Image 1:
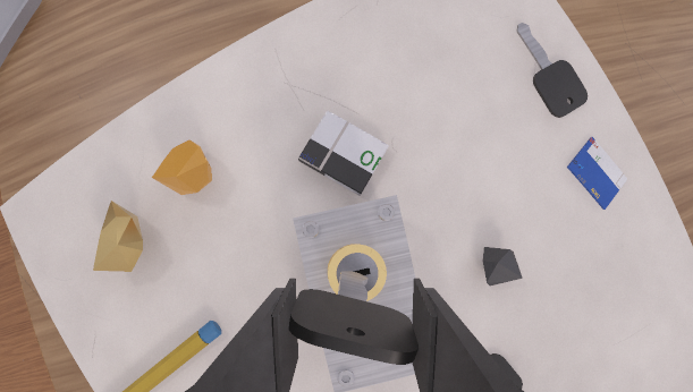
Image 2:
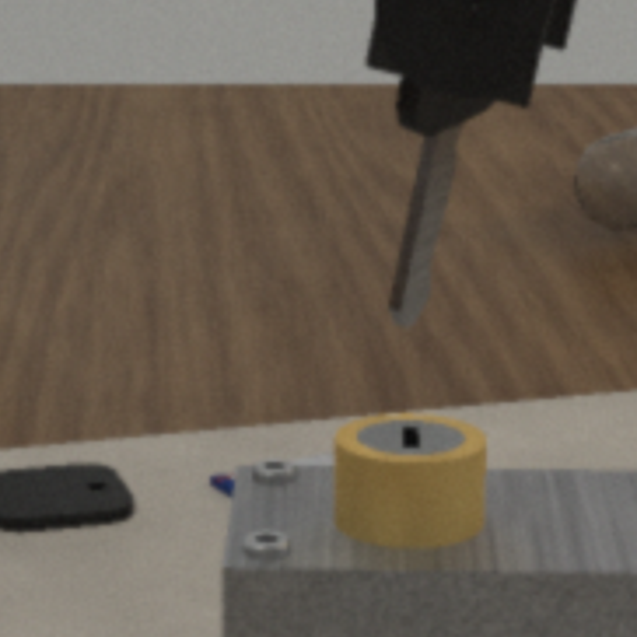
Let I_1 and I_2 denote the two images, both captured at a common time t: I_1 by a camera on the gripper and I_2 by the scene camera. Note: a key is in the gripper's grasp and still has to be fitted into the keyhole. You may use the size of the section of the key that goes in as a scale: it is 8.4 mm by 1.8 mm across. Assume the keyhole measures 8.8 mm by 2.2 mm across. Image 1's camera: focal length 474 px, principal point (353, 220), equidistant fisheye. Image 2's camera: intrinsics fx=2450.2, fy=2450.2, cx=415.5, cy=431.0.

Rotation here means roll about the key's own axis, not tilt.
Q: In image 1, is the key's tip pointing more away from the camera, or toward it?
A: away
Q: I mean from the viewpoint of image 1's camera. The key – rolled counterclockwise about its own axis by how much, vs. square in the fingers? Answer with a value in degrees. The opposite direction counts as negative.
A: -15
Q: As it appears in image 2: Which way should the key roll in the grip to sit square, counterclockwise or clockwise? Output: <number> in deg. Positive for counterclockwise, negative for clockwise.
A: 15
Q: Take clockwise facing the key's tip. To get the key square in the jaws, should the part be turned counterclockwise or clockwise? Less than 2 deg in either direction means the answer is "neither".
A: clockwise
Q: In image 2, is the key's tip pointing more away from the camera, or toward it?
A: away
